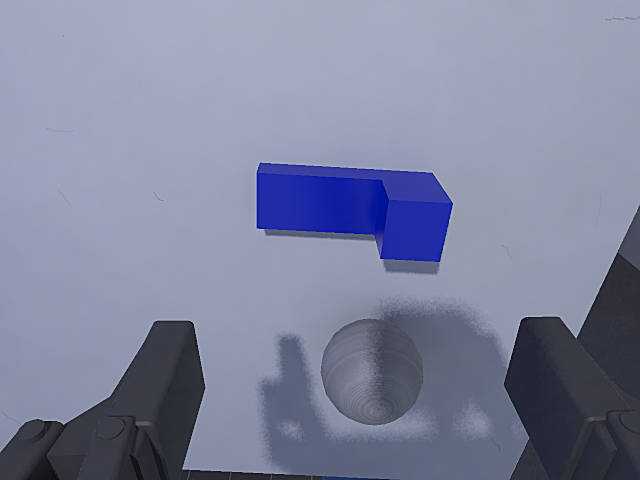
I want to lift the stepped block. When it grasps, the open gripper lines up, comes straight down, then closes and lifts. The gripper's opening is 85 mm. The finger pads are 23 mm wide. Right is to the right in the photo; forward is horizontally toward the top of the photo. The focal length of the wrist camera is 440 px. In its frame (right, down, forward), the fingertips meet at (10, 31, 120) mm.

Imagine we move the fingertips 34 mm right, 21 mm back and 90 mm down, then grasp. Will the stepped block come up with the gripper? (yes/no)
yes
